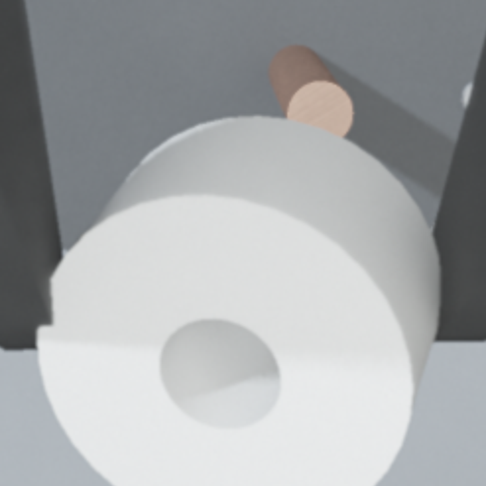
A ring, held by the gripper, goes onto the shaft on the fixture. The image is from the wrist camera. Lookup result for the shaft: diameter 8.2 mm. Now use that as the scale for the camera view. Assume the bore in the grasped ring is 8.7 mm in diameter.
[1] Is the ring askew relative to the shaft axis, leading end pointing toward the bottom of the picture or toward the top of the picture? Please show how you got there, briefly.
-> Leading end at (269, 281)
10 mm back along its center line: (236, 342)
If it were straight, that would be at (277, 317)
The difference has a component of 27.8 px toward the bottom of the picture
At about 13.66 px/mm, that's 27.8 / 13.66 = 2.0 mm
Its tail end leans asin(2.0 / 10) = 12° that way, so its leading end points toward the top of the picture
Answer: Up

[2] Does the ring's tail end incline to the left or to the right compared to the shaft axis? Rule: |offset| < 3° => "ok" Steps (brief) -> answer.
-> Leading end at (269, 281)
10 mm back along its center line: (236, 342)
If it were straight, that would be at (277, 317)
The difference has a component of 40.0 px to the left
At about 14.2 px/mm, that's 40.0 / 14.2 = 2.8 mm
Its tail end leans asin(2.8 / 10) = 16° that way, so its leading end points to the right
Answer: Left

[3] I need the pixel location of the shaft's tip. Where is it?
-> (320, 114)

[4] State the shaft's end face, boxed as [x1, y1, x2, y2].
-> [287, 81, 352, 146]

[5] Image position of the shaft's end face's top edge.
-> (321, 81)

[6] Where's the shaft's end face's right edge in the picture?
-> (352, 114)

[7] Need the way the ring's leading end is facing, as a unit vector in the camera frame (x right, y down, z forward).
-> [0.27, -0.51, 0.81]

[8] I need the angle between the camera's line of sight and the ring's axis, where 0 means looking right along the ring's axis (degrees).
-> 29°

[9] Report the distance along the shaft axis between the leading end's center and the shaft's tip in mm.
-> Unclear from nearly end-on: roughly 77 to 98 mm. A look from the side would settle it.

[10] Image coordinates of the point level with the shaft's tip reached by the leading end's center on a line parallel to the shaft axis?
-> (230, 112)
